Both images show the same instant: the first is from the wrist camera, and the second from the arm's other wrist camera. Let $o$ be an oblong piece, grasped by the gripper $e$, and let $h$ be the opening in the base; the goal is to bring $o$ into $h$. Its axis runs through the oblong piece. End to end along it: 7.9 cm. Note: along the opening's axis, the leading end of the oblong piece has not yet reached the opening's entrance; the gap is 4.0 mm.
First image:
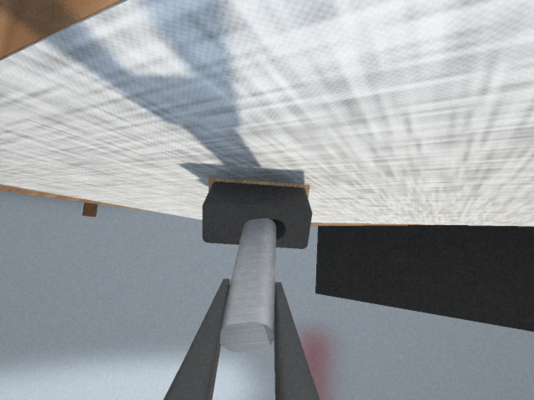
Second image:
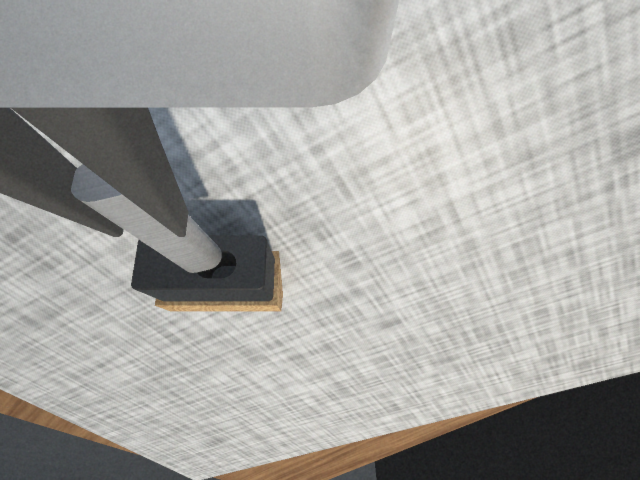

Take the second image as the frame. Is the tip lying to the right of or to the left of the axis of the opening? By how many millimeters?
Left, 5.7 mm

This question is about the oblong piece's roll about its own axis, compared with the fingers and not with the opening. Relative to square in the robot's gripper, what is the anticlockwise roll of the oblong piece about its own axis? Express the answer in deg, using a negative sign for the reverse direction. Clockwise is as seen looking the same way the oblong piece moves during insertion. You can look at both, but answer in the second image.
+14

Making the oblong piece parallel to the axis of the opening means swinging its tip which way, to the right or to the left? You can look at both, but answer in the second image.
Left

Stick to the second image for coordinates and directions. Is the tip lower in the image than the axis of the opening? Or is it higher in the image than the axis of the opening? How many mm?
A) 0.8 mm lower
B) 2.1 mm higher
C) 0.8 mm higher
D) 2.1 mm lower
B

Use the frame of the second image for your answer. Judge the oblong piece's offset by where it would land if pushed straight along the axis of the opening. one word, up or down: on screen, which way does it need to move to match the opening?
down

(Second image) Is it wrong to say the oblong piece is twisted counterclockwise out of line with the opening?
No

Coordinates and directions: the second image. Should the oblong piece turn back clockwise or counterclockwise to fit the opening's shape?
clockwise

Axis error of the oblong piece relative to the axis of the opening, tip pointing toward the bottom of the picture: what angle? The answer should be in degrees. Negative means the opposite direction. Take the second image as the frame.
0
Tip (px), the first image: (259, 229)
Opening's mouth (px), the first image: (269, 229)
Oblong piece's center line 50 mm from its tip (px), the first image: (252, 284)
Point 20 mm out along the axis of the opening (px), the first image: (269, 247)
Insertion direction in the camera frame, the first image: [0.00, -0.40, 0.92]
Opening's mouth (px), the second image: (215, 264)
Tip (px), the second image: (201, 257)
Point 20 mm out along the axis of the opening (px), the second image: (203, 252)
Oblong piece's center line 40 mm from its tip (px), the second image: (165, 227)
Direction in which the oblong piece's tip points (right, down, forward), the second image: [0.04, 0.32, 0.95]
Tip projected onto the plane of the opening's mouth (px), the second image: (204, 259)
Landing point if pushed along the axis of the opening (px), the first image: (259, 225)

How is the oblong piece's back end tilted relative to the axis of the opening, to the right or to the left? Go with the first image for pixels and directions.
Left
